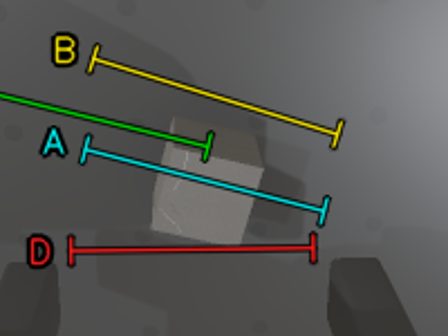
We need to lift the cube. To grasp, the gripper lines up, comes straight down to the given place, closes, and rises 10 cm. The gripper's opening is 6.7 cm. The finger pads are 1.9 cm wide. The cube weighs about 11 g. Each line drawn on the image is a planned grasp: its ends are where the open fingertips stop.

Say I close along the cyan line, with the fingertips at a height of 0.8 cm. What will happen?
It's held firmly, and lifts cleanly.
